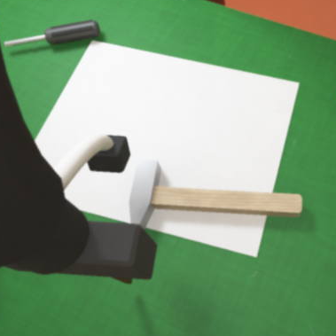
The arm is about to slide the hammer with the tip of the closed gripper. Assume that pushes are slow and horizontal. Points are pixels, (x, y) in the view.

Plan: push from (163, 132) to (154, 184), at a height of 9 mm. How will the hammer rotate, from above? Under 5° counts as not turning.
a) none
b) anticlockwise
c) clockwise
a
